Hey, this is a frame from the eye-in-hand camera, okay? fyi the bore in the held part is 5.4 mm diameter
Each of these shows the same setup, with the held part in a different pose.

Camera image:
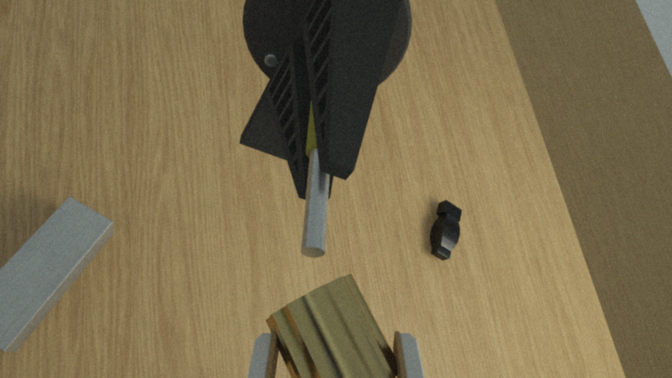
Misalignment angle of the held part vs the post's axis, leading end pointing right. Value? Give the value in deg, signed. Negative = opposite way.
-31
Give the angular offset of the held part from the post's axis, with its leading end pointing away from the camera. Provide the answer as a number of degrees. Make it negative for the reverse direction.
-14
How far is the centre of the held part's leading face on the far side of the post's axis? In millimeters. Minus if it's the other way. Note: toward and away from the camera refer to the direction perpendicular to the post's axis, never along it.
+4.1

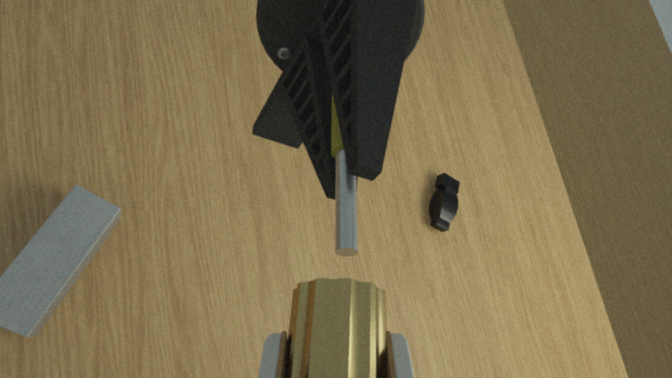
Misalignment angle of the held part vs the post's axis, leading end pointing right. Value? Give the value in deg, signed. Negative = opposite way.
+3
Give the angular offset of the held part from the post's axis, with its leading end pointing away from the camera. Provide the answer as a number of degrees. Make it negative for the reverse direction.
+1
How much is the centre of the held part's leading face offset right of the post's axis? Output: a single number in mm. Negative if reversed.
-1.6
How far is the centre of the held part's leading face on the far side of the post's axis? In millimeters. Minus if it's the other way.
+0.1

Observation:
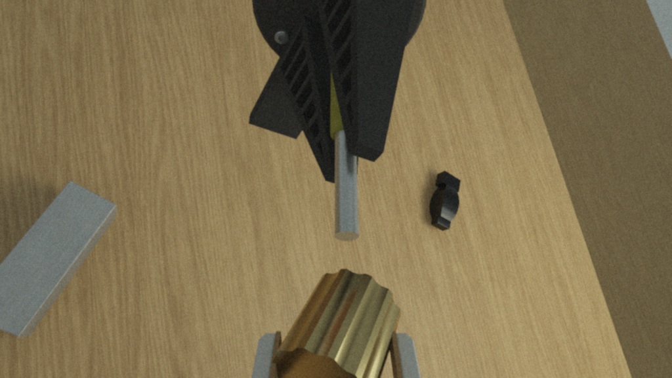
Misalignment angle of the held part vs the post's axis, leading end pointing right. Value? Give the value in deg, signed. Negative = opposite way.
+21
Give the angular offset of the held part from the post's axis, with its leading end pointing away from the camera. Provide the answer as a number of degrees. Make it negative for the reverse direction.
+28
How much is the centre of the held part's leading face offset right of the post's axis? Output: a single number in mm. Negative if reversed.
+1.8
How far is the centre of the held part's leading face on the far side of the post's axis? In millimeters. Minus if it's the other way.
+10.9
